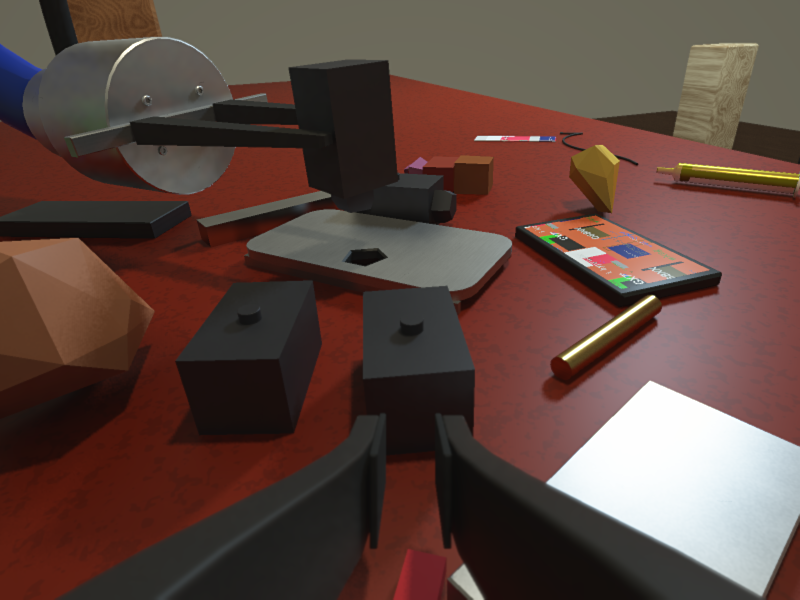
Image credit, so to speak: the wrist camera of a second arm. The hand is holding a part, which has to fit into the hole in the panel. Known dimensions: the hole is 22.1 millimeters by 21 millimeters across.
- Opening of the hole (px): (364, 256)
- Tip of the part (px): (356, 206)
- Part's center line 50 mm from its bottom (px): (342, 99)
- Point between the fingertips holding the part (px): (358, 128)
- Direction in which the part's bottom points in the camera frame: [0.07, 0.87, 0.50]
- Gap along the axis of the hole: 28.2 mm
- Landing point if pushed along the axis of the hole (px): (361, 259)
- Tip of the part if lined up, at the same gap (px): (359, 204)
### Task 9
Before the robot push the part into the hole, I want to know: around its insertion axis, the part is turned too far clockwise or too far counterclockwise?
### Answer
Too far clockwise
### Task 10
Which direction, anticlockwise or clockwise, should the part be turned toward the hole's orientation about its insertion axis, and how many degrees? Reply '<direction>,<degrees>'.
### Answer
anticlockwise,18.9
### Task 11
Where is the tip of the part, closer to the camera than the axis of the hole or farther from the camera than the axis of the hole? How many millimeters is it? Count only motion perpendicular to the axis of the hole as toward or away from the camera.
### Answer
Closer, 2.9 mm
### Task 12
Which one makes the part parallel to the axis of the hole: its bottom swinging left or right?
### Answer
Left
